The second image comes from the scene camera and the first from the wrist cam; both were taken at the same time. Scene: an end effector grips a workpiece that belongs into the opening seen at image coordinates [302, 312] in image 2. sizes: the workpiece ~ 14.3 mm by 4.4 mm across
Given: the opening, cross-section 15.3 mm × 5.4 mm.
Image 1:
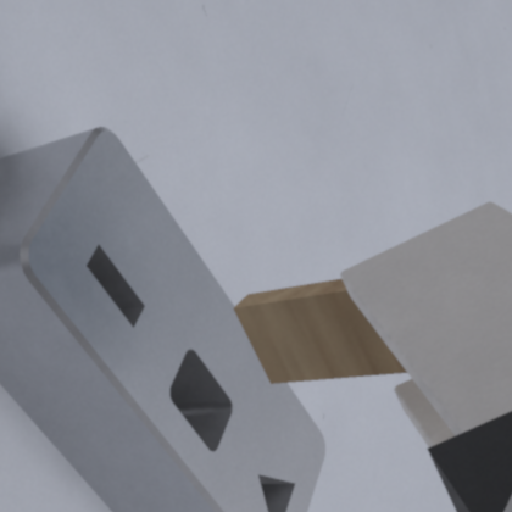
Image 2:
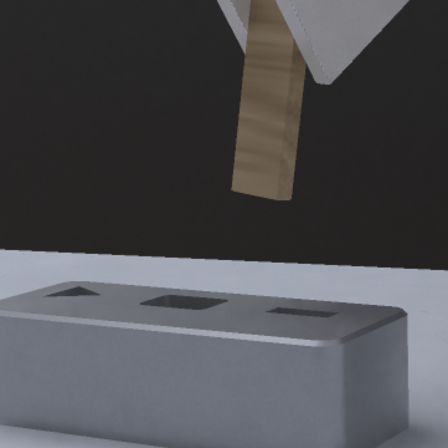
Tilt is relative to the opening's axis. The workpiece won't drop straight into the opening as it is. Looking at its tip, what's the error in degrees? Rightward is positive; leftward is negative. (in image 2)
-8°
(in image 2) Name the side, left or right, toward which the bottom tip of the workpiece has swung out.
left
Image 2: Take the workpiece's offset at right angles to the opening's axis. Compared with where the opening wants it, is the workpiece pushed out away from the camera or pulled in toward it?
Pushed out
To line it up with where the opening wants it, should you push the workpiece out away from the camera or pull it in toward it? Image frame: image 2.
Pull in
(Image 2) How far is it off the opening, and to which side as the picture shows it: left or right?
8.0 mm to the left
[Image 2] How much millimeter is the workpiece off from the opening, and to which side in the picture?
8.0 mm to the left
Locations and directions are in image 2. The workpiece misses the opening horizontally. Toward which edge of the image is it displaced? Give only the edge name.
left
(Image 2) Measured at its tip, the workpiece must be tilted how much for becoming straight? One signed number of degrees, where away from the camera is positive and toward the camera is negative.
+3°
